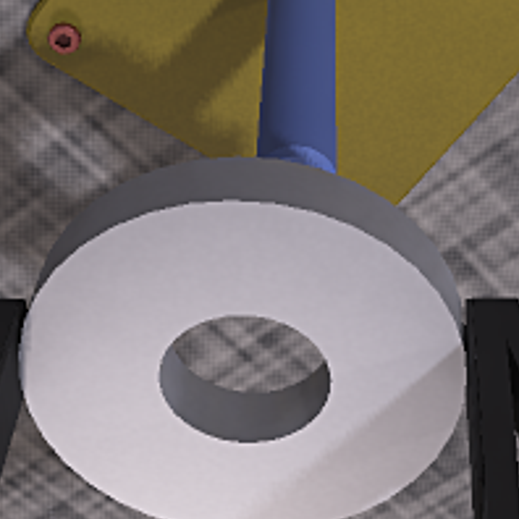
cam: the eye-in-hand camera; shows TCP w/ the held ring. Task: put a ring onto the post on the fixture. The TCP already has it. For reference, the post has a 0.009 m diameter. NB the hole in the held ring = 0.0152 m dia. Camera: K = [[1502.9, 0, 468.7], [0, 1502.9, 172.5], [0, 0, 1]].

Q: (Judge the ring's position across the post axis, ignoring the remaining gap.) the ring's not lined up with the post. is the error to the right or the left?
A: to the left
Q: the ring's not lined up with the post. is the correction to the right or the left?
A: to the right
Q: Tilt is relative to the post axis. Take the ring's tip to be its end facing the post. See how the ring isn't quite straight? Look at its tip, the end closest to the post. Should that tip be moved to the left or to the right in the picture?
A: Left
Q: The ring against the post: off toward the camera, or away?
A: toward the camera
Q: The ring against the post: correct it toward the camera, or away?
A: away
